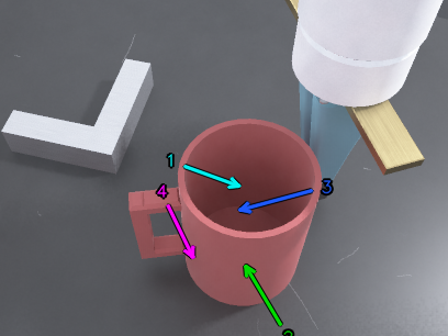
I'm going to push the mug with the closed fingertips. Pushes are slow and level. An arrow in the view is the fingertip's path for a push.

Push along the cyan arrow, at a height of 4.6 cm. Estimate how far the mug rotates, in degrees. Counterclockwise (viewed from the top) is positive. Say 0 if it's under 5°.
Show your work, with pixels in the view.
The push goes from [185, 166] to [238, 186].
In the view, it goes mostly right.
The center of mass is at [234, 224].
The push's line passes above the center of mass.
Pushing right, above the center of mass, turns it clockwise.
Answer: -34
